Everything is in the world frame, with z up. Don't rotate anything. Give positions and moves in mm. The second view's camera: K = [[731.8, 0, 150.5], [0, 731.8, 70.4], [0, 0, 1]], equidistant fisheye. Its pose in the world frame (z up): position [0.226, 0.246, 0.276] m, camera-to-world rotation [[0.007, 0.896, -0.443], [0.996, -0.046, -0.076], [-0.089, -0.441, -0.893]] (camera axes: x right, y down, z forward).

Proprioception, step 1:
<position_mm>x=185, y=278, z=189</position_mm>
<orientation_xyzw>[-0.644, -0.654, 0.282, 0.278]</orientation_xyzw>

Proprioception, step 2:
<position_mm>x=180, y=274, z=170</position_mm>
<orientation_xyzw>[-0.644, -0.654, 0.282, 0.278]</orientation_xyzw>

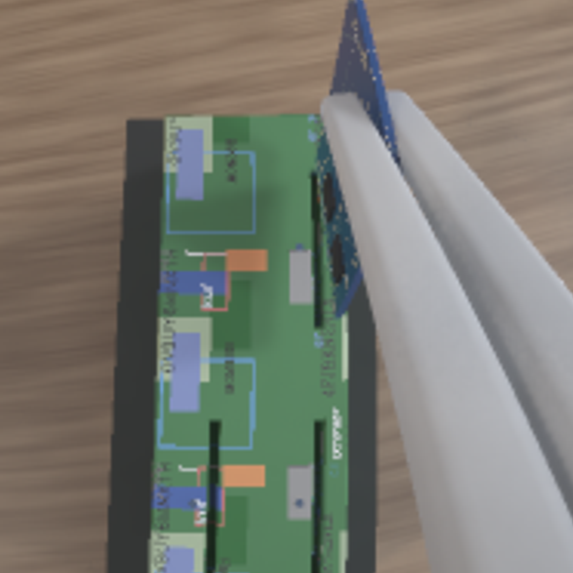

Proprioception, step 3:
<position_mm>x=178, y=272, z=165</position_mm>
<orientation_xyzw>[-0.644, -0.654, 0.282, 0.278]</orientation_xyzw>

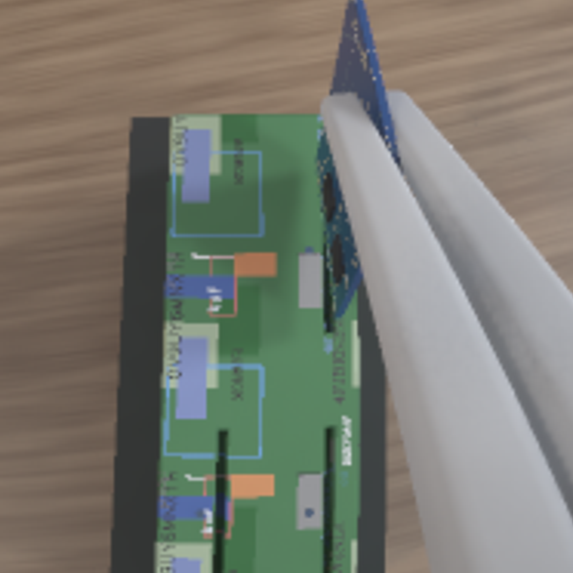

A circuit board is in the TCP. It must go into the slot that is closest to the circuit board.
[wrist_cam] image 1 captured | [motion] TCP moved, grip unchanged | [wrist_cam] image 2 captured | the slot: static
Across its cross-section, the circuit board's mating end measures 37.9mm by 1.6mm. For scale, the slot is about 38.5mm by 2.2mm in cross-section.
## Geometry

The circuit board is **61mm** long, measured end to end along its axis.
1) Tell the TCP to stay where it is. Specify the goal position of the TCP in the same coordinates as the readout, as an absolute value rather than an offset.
x=178, y=272, z=165
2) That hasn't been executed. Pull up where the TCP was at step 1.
x=185, y=278, z=189
